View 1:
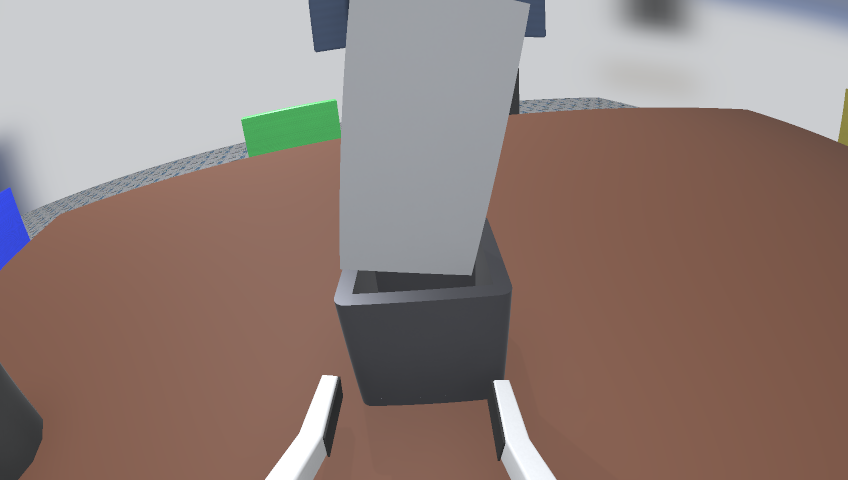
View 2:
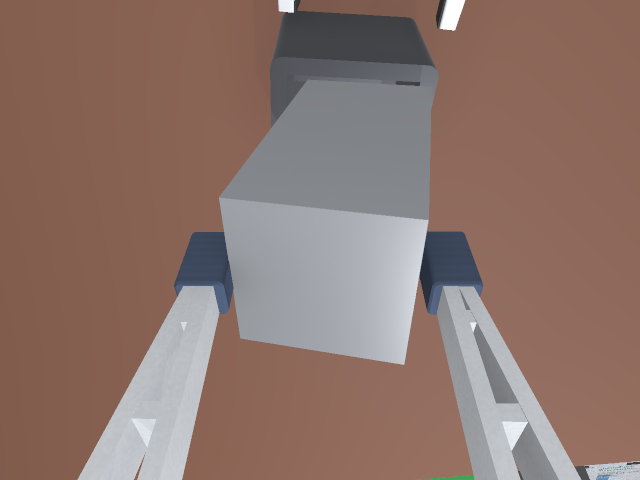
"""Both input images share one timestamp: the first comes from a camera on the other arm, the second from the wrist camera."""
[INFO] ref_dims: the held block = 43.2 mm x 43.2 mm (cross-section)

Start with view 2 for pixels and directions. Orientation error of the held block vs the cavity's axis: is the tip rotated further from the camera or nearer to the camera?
Further
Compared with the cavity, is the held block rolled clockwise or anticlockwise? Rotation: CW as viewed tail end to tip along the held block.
Anticlockwise
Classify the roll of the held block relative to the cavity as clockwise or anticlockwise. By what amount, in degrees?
3.9° anticlockwise
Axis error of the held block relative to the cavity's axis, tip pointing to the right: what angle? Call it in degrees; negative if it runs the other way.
9.9
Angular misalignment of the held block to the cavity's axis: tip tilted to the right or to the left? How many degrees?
9.9° right
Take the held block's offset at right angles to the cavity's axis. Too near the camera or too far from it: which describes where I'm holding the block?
Too near the camera.
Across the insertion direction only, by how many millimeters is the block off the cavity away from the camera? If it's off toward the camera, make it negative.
-4.2 mm
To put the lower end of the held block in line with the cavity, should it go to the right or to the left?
Left
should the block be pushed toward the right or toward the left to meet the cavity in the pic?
toward the left
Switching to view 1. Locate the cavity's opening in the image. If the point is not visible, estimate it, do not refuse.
(421, 253)
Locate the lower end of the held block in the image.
(404, 235)
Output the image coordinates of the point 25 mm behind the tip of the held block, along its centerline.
(411, 174)
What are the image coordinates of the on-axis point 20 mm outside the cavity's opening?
(417, 207)
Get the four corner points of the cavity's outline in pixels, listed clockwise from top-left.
(367, 229), (474, 221), (493, 284), (352, 294)
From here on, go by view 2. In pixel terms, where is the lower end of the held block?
(364, 141)
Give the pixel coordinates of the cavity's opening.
(347, 138)
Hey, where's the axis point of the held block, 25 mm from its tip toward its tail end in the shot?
(355, 171)
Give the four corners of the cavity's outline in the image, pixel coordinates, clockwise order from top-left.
(287, 74), (420, 82), (397, 191), (286, 185)
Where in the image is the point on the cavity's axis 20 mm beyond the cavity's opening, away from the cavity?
(349, 165)
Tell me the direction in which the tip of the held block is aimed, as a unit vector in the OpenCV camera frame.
[0.21, -0.58, 0.79]
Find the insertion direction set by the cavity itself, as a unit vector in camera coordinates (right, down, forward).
[0.02, -0.68, 0.74]
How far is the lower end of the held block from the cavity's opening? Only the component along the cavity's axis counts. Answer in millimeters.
11.3 mm
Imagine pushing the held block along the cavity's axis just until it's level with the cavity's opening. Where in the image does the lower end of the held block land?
(363, 126)
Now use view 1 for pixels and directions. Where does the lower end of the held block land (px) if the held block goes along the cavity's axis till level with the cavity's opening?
(407, 261)
